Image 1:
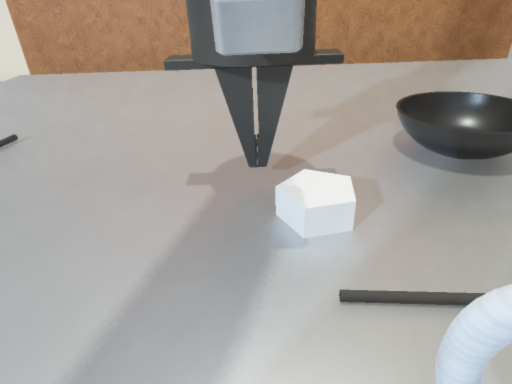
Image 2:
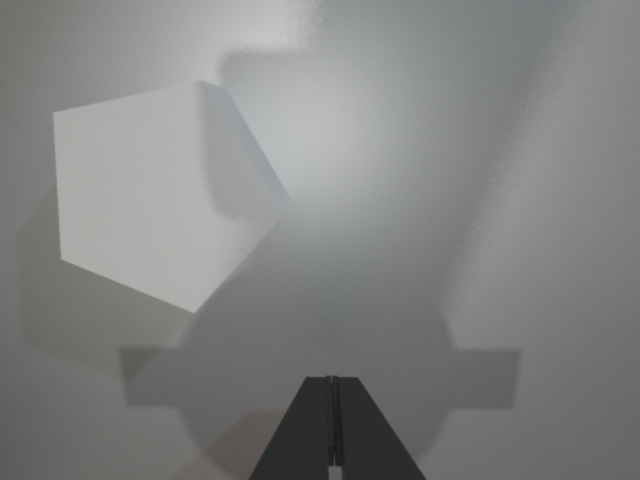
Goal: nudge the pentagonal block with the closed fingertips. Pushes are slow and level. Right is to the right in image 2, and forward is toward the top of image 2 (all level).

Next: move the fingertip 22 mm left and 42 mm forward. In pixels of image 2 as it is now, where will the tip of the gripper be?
[233, 222]

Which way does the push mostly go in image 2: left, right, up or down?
up

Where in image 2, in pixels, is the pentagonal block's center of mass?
[176, 193]

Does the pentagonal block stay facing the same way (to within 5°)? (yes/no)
no

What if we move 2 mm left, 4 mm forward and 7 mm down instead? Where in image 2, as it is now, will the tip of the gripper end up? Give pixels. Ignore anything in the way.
[324, 355]

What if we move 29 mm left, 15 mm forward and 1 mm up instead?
[213, 333]

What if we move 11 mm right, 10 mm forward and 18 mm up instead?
[387, 395]

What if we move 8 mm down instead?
[330, 368]
